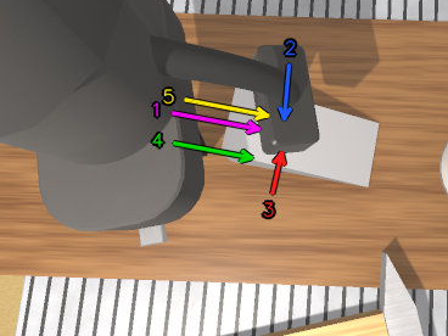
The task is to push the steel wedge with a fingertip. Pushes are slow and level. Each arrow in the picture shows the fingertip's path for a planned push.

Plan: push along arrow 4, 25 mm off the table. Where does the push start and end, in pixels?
From [174, 143] to [251, 157]

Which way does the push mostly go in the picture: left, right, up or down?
right

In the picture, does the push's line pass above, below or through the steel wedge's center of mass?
Below it

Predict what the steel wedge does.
It slides, and turns counterclockwise by about 20° (seen from above).
